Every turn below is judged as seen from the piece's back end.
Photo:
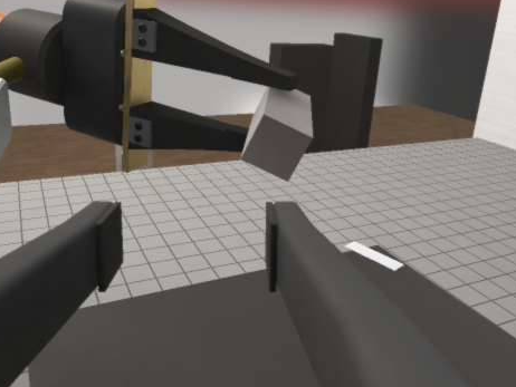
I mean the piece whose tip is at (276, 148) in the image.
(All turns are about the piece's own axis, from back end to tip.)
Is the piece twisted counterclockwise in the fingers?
Yes

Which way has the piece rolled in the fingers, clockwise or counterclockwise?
Counterclockwise
